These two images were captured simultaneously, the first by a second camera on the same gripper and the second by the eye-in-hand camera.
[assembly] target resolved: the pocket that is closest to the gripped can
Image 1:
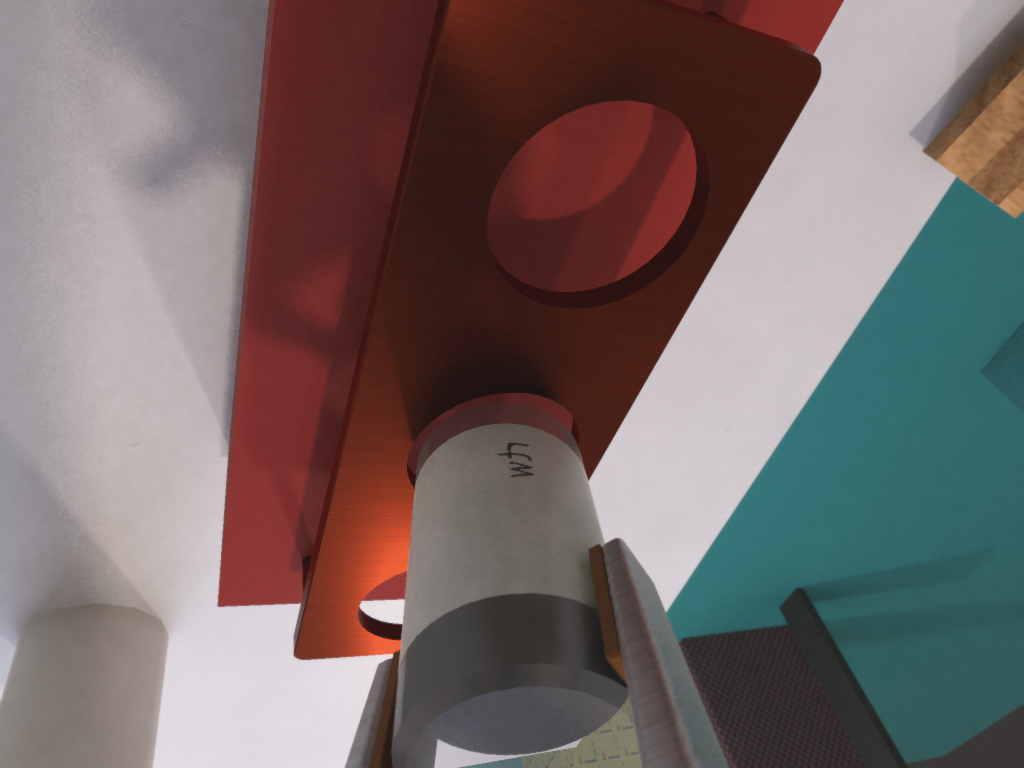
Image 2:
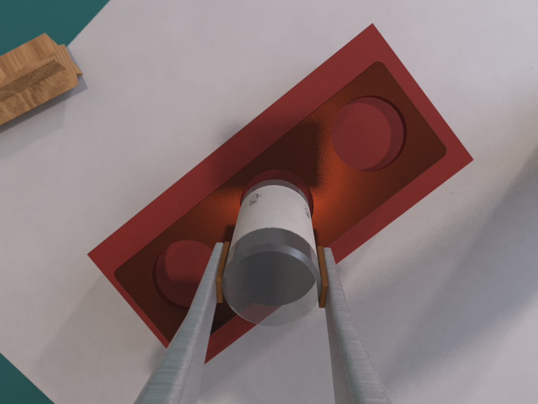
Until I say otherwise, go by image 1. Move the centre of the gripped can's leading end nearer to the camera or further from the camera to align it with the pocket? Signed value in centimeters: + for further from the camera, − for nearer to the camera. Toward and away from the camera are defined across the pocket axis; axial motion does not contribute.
0.19

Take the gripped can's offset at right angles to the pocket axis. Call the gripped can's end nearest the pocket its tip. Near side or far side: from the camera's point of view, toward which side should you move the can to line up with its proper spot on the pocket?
Far side

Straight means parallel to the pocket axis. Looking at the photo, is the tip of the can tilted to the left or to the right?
To the right.

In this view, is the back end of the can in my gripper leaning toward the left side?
Yes

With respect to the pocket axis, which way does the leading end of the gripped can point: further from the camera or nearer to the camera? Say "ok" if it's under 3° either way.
Further
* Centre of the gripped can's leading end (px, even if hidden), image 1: (499, 468)
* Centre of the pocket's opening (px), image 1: (495, 456)
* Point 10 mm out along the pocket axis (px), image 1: (504, 489)
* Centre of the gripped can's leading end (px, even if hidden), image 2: (274, 210)
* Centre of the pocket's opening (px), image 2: (276, 206)
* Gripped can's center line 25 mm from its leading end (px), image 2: (273, 231)
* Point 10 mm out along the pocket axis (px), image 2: (276, 208)
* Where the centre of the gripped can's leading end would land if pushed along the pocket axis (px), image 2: (274, 209)
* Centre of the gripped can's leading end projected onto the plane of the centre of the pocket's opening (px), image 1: (494, 451)
